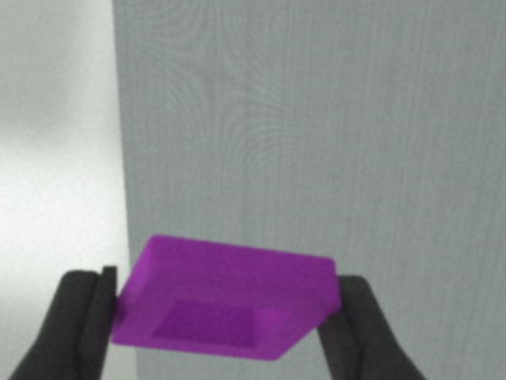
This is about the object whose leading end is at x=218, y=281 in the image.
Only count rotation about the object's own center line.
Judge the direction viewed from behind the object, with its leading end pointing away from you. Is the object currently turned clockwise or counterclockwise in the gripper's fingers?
clockwise

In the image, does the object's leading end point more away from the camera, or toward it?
away
